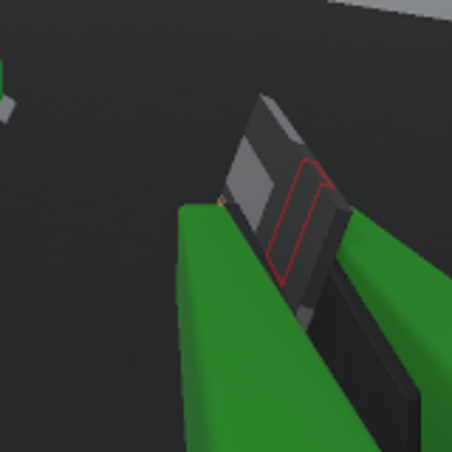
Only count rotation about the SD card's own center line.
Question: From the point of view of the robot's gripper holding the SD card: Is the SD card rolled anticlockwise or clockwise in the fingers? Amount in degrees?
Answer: 20° clockwise
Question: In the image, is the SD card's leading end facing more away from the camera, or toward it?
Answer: away
